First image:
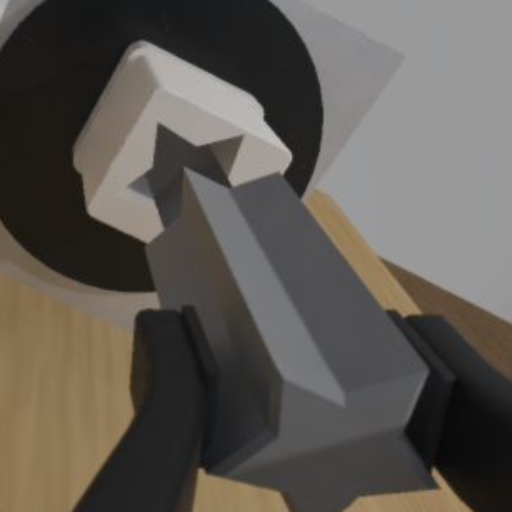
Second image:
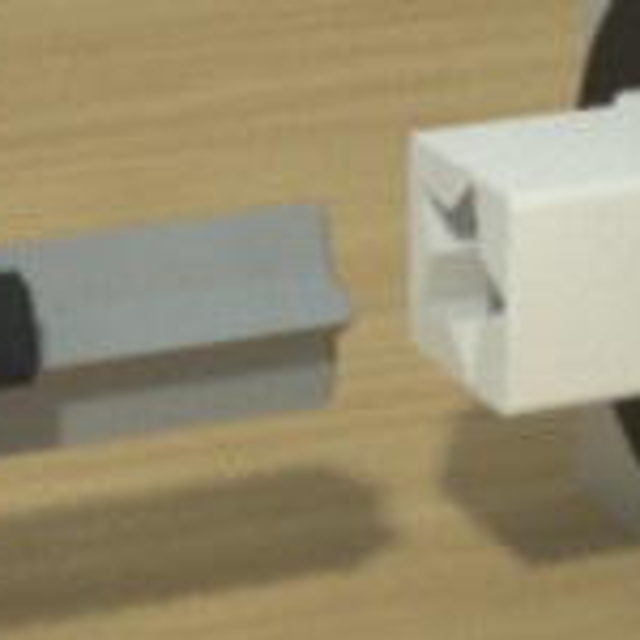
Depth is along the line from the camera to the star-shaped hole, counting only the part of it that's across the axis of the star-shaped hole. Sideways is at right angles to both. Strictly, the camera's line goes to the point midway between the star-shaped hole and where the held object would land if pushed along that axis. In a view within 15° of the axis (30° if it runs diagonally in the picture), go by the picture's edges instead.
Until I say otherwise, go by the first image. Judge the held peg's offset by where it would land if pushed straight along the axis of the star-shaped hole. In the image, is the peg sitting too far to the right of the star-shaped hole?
Yes
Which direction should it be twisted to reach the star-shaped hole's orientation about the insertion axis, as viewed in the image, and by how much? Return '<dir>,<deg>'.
clockwise,5.8
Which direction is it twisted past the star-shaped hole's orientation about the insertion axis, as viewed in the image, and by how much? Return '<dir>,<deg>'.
counterclockwise,5.8
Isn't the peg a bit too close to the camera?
No
